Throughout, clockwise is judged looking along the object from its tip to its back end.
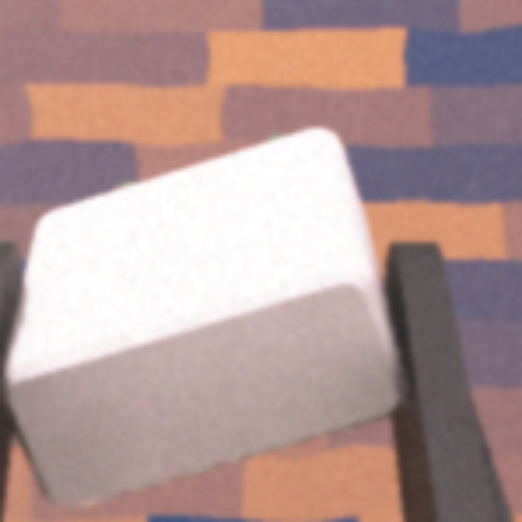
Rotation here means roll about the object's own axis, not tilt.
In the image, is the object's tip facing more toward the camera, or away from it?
Away

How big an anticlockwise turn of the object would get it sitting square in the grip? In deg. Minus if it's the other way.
+19

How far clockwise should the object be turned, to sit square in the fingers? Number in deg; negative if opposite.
-19
